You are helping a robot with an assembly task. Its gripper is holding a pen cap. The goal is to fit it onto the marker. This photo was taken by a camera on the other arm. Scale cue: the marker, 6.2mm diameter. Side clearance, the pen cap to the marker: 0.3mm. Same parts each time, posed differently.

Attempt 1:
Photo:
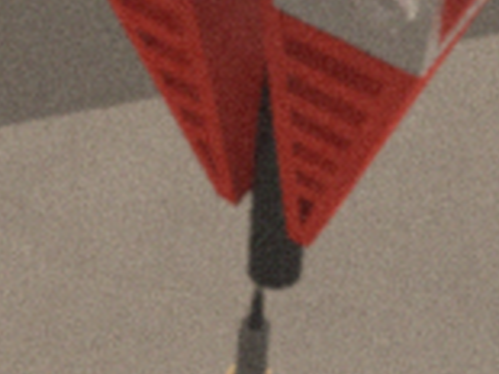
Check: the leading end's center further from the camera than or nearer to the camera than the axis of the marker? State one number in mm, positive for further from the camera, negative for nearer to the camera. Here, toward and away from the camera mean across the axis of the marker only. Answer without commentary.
-1.6
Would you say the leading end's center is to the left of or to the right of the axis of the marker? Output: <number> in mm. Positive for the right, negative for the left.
+2.3
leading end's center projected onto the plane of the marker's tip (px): (271, 296)
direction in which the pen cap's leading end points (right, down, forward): [0.00, 0.72, 0.69]

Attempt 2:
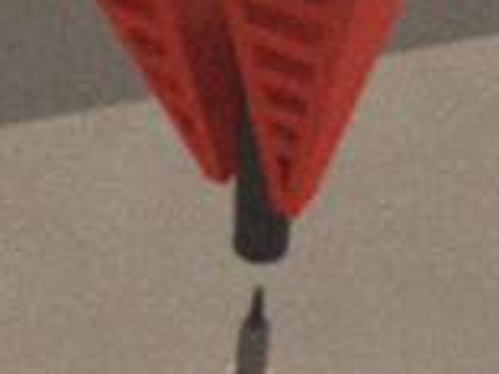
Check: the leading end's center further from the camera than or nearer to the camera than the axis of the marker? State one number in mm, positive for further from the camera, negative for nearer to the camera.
-2.0
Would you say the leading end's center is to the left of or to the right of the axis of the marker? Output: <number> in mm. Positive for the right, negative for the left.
-0.5
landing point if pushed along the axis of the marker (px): (255, 296)
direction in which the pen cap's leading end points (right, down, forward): [0.01, 0.67, 0.75]

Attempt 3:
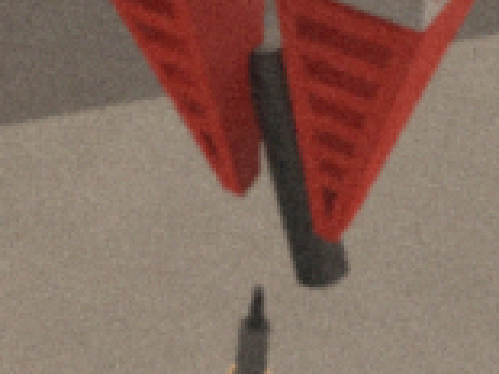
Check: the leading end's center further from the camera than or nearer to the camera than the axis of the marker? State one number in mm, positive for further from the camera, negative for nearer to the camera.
+3.5
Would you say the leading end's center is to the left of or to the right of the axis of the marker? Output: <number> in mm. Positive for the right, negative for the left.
+10.5
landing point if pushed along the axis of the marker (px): (320, 282)
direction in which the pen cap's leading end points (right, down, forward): [0.27, 0.77, 0.58]

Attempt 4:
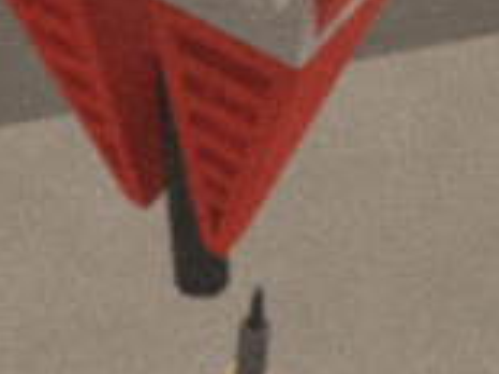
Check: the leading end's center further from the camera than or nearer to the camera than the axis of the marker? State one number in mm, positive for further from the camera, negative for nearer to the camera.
-6.0
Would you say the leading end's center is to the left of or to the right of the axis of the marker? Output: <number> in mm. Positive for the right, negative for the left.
-9.7
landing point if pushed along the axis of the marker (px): (201, 309)
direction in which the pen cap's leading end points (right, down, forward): [0.07, 0.70, 0.71]

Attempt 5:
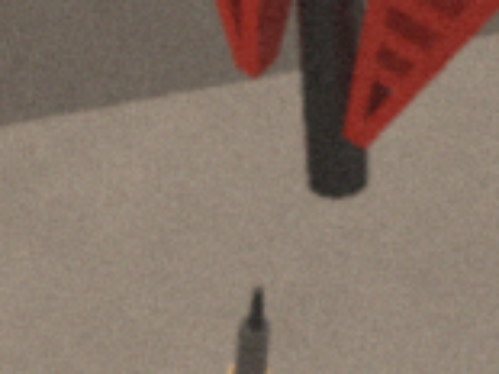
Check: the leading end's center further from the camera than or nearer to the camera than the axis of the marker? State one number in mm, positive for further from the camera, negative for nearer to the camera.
-1.8
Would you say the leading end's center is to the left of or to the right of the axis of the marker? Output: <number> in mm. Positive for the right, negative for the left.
+10.2
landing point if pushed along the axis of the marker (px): (316, 304)
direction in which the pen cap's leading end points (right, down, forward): [0.13, 0.72, 0.68]

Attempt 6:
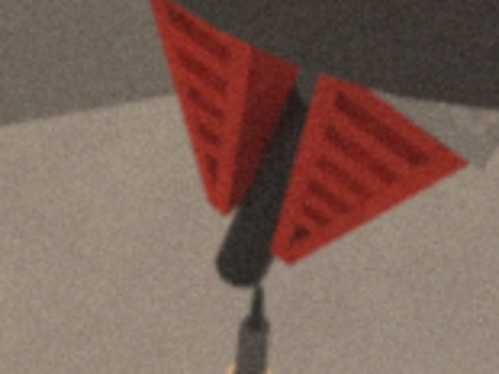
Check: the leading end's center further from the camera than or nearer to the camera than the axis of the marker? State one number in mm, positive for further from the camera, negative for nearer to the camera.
+1.6
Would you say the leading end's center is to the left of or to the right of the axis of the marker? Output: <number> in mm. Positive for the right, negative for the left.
-3.7
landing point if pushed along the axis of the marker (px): (238, 280)
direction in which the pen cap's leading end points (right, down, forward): [-0.23, 0.51, 0.83]

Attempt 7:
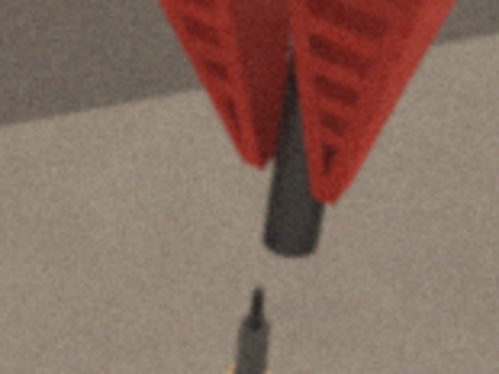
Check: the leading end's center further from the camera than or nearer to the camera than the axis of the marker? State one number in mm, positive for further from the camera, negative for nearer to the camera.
-0.6
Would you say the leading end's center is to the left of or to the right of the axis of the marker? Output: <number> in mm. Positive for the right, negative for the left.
+4.2
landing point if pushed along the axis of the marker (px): (282, 294)
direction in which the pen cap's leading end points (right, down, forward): [-0.08, 0.81, 0.59]

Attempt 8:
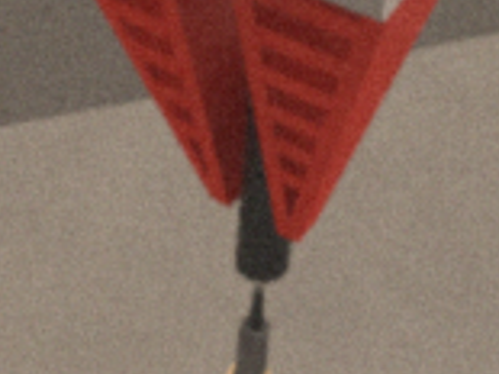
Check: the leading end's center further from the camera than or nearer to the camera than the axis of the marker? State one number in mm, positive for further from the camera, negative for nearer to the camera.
0.0
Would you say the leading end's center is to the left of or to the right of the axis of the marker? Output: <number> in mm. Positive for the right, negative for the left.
0.0
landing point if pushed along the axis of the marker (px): (259, 288)
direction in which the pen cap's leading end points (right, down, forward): [-0.02, 0.65, 0.76]
